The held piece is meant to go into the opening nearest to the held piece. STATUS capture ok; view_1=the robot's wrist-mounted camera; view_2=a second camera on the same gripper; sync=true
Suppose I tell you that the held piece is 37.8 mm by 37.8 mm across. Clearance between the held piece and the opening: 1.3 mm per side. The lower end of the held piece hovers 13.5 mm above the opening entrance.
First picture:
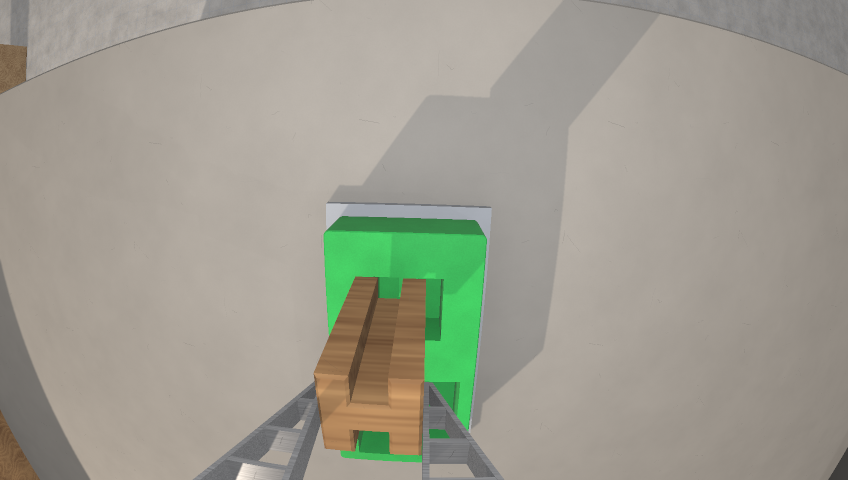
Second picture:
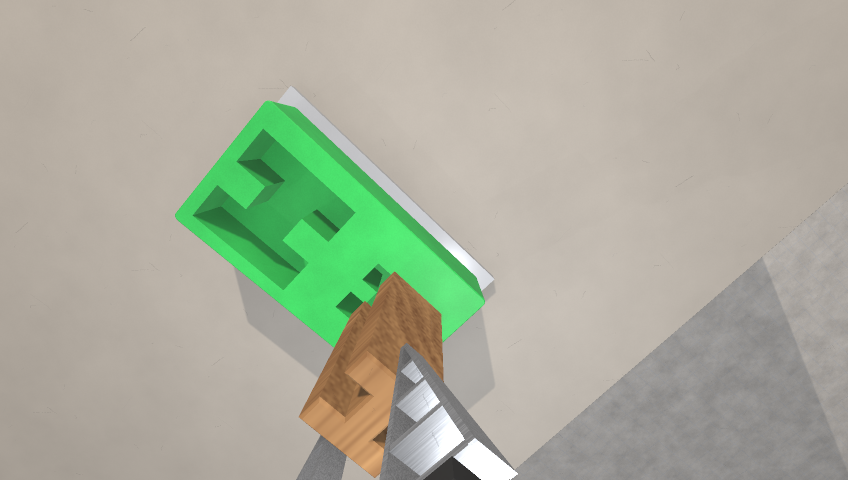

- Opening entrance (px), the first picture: (407, 310)
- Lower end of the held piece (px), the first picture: (390, 308)
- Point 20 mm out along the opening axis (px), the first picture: (406, 325)
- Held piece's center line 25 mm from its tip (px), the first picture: (386, 331)
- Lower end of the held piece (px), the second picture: (396, 313)
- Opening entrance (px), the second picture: (380, 306)
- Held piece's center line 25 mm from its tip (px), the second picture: (391, 333)
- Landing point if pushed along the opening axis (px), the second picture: (398, 303)
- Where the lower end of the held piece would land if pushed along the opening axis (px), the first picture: (392, 298)
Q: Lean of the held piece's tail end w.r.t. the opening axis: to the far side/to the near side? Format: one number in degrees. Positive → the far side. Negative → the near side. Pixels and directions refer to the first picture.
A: 2
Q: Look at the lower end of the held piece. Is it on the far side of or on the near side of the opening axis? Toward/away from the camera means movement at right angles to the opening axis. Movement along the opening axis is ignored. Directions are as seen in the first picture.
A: Near side
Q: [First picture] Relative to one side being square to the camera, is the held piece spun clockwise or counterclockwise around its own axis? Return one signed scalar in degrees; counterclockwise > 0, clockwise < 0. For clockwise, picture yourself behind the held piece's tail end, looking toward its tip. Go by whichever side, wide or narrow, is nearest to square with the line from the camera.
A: 10
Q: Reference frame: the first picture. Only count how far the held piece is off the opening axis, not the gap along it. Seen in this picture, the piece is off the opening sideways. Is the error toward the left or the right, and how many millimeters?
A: Toward the left, 9.8 mm
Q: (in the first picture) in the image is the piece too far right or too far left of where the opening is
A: too far left
